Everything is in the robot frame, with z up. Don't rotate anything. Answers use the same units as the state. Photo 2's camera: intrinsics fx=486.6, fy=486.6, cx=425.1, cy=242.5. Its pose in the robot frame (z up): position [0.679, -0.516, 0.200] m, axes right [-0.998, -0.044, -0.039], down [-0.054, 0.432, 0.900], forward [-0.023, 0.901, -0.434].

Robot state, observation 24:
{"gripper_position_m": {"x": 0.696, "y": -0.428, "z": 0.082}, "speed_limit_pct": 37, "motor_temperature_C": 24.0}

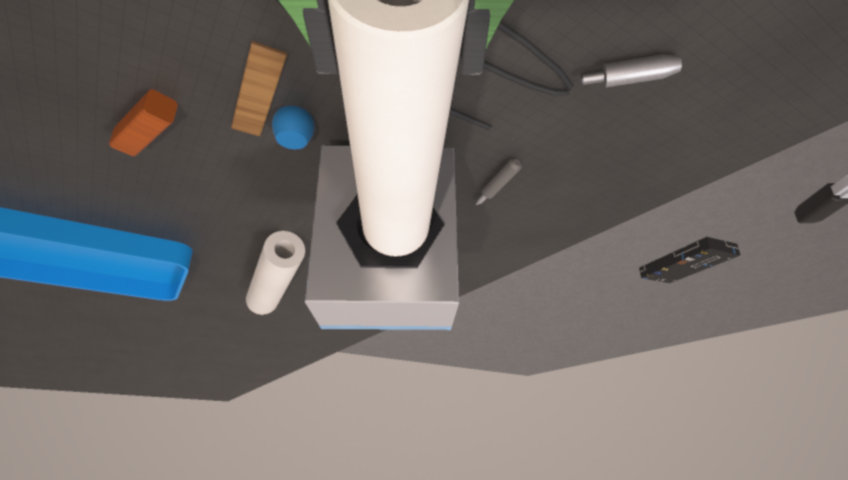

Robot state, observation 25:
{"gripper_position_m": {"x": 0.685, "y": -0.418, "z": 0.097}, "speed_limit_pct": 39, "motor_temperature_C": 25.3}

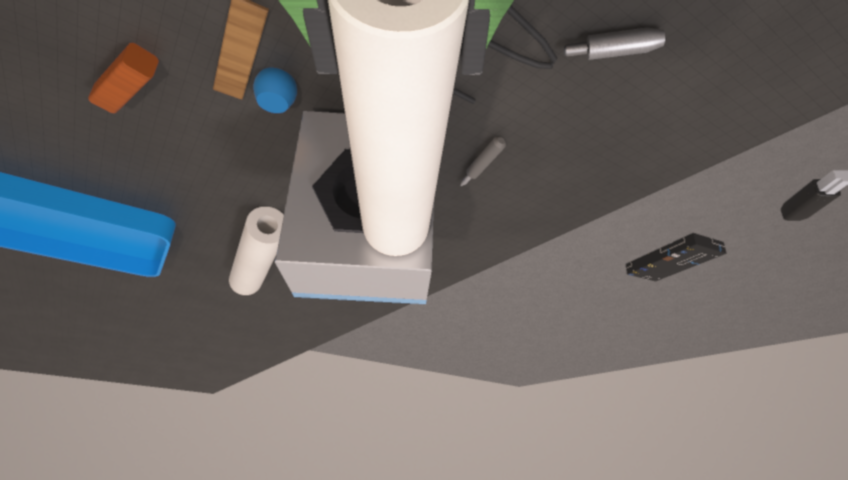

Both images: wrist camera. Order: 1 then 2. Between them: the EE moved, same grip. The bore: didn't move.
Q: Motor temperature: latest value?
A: 25.3 C
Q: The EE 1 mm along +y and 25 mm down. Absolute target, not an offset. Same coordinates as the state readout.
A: {"x": 0.685, "y": -0.417, "z": 0.072}
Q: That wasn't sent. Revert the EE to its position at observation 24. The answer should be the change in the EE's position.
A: {"x": 0.011, "y": -0.010, "z": -0.015}
